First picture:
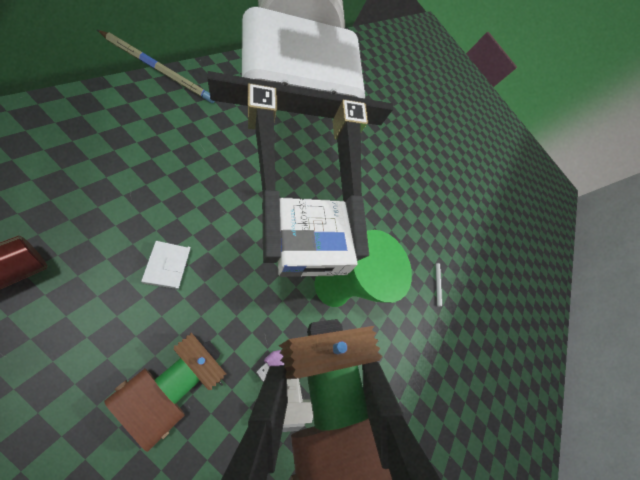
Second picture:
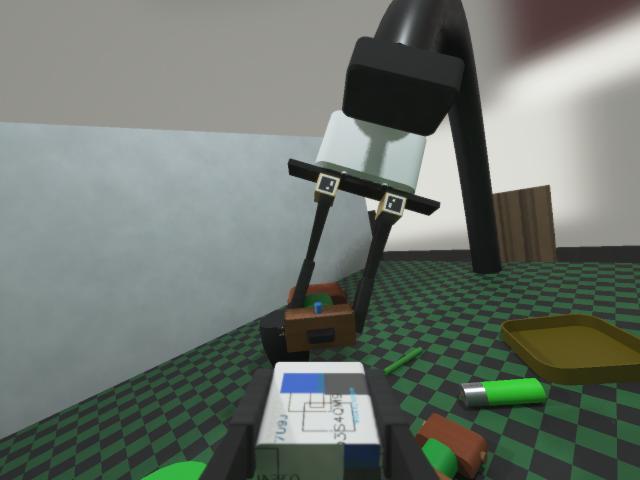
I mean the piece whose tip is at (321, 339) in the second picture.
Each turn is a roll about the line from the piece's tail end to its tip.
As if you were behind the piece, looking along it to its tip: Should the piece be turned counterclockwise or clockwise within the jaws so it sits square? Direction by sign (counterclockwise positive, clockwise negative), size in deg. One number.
20.3
